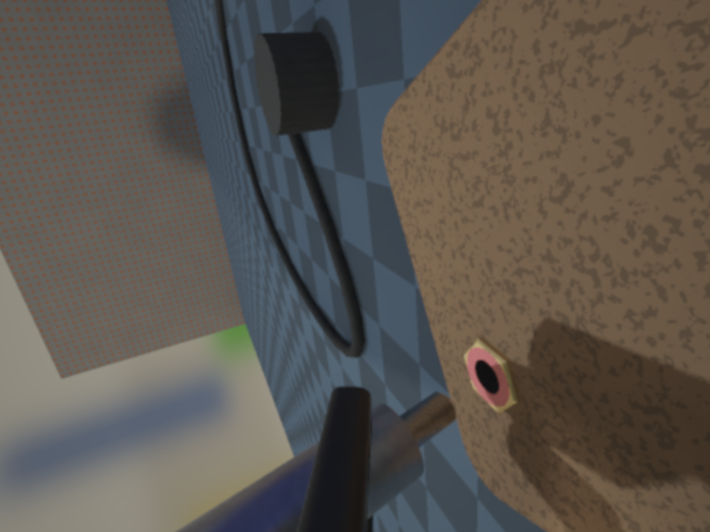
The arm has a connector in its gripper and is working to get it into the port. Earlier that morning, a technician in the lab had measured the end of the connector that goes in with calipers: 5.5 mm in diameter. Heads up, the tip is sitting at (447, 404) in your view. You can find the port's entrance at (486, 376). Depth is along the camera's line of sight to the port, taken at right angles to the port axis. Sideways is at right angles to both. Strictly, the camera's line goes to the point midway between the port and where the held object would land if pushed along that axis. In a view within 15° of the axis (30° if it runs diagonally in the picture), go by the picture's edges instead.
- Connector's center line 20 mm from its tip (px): (349, 473)
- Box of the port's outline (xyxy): [474, 359, 499, 394]
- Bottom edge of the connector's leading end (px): (453, 414)
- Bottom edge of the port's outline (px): (495, 394)
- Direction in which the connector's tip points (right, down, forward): [0.81, -0.32, 0.49]
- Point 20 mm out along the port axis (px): (385, 422)
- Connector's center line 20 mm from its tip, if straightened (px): (339, 454)
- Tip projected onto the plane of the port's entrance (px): (483, 387)
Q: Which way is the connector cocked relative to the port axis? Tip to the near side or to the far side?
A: Far side
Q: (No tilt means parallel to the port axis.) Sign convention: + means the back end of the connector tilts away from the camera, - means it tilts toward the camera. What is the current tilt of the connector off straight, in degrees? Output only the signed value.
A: -5
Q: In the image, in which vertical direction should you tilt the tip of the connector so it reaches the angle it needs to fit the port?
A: Down
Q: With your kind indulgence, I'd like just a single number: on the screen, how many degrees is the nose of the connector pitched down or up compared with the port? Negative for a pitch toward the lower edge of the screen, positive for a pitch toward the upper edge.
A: +8°
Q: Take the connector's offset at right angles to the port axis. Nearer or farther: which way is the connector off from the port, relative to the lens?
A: Farther
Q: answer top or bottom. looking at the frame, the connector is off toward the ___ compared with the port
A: bottom
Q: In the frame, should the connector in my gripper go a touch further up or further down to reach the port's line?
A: up
